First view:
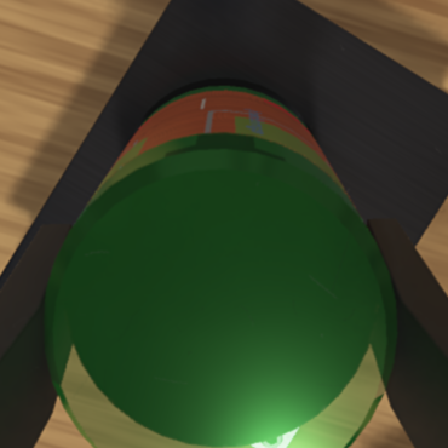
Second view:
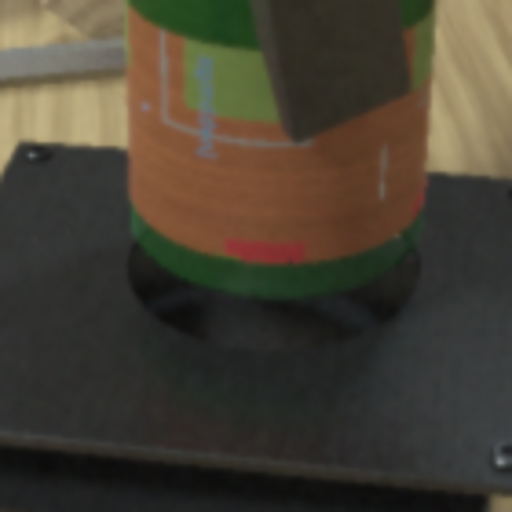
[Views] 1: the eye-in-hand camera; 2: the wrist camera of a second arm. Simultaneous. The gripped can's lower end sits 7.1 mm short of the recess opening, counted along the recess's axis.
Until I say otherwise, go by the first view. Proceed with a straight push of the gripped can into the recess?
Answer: Yes. It's lined up and straight, so push it straight in.
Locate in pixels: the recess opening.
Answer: (222, 177)
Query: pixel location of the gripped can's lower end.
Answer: (223, 187)
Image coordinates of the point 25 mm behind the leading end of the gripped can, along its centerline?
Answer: (221, 236)
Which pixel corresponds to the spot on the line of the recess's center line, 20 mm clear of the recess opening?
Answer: (223, 213)
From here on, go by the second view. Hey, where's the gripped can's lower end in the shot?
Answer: (276, 225)
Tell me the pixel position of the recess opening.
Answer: (273, 261)
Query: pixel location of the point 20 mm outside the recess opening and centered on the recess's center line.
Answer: (273, 158)
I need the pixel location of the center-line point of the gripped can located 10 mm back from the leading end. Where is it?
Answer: (277, 172)
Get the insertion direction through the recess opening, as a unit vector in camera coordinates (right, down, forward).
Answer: [0.03, 0.79, 0.62]
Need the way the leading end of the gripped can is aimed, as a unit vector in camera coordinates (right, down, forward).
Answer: [0.01, 0.81, 0.59]
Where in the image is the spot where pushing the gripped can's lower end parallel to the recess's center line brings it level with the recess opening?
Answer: (276, 261)
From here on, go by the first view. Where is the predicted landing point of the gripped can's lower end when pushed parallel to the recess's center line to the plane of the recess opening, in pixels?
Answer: (223, 175)
